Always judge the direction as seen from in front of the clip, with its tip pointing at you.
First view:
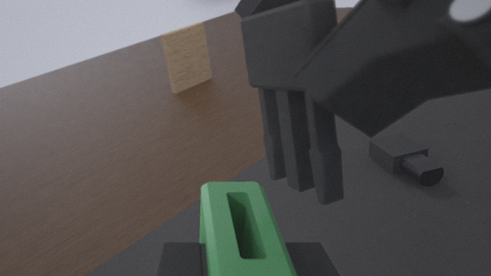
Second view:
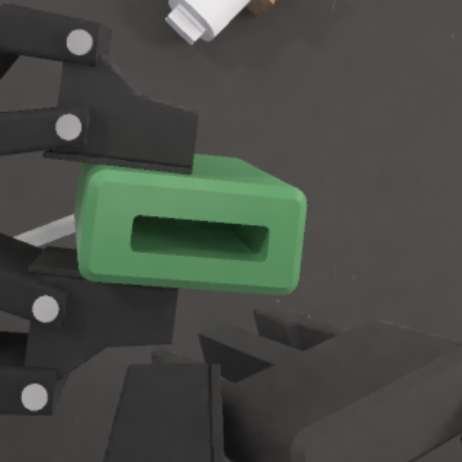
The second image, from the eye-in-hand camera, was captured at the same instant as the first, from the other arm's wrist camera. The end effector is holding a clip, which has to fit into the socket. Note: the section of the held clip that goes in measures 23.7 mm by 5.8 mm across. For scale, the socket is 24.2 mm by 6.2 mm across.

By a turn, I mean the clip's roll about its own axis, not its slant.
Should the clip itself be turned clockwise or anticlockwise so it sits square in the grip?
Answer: Anticlockwise

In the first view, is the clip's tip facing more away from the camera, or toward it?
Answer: Away

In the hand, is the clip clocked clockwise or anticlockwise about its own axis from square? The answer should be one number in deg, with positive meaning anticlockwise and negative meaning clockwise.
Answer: -14
